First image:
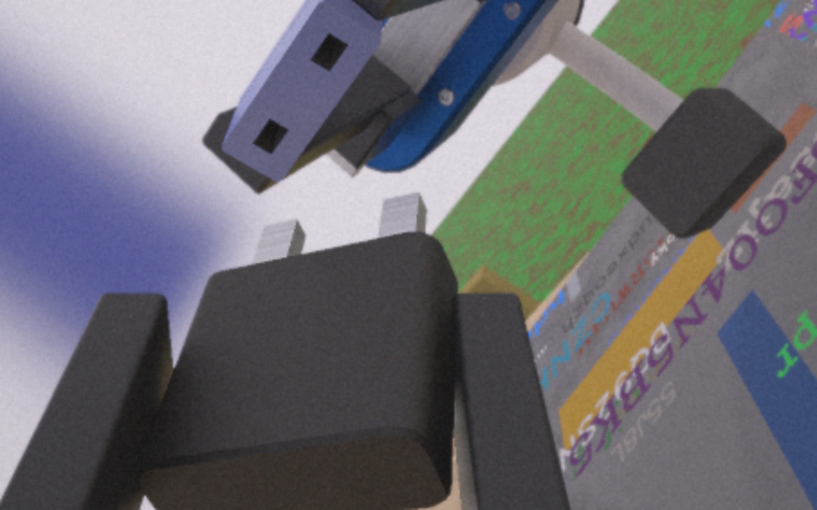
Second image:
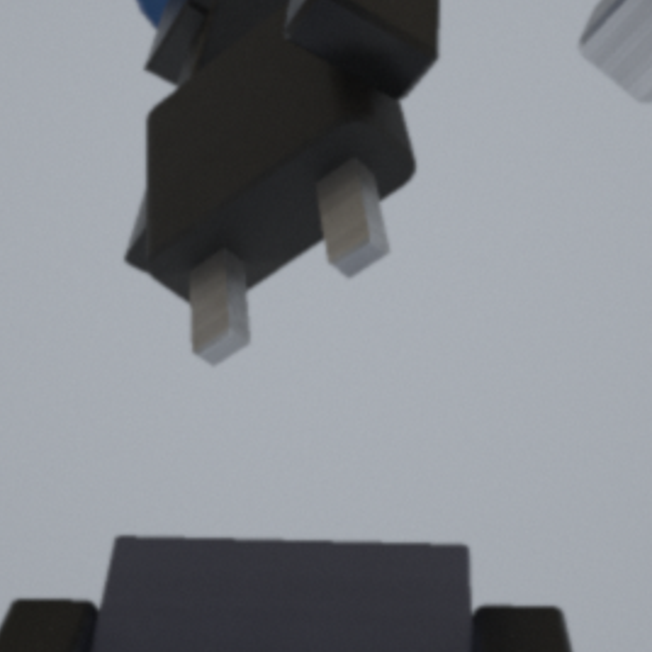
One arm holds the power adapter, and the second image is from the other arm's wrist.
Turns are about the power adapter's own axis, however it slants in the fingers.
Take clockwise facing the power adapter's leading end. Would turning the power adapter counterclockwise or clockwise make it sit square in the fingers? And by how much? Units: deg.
Counterclockwise, 20 degrees
